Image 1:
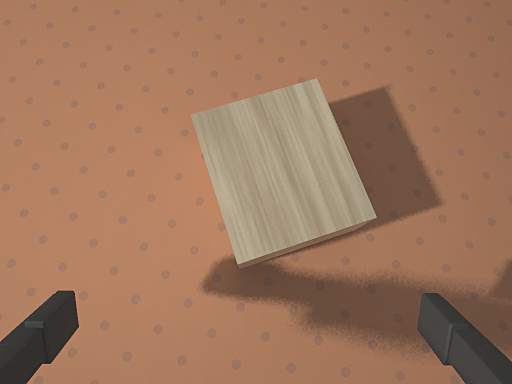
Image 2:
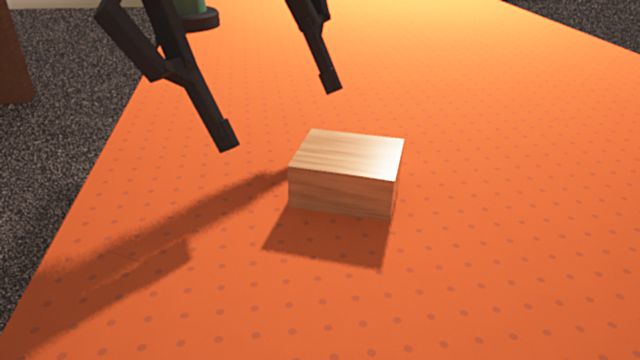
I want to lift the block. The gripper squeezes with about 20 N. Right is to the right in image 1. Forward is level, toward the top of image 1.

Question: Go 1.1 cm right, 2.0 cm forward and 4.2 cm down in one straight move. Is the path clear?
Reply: No.
